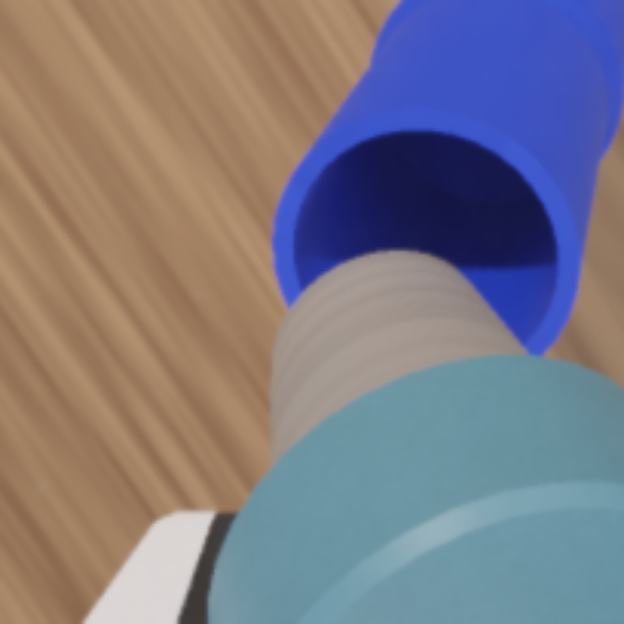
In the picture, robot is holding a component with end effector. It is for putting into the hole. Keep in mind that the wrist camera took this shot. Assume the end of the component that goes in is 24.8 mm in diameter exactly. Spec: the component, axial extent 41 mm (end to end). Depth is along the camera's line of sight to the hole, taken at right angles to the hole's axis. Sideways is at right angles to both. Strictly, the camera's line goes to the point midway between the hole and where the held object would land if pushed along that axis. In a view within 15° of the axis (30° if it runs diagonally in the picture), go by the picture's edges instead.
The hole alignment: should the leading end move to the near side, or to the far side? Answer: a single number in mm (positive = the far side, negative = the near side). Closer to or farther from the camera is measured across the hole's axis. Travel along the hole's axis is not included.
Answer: -5.5
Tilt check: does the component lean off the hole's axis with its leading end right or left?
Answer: left
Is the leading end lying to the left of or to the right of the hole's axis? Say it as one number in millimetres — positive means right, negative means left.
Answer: -0.5
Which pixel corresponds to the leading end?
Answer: [380, 347]
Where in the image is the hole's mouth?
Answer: [424, 256]
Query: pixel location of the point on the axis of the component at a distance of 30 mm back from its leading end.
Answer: [470, 602]
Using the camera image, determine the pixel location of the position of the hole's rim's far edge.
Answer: [377, 367]
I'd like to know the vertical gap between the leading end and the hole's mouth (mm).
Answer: 7.7 mm
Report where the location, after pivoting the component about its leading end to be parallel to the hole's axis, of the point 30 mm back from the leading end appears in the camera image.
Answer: [280, 582]
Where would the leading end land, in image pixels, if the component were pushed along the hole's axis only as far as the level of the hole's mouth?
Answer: [399, 304]
